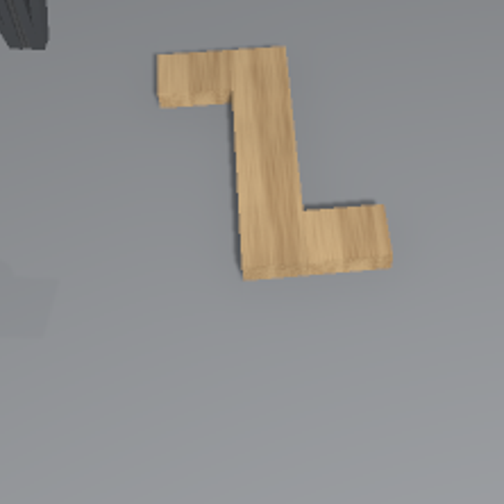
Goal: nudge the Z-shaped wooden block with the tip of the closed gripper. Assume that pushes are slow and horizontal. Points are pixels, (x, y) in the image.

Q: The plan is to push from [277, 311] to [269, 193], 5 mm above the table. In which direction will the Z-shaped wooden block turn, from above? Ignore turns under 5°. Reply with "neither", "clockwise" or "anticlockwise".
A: neither
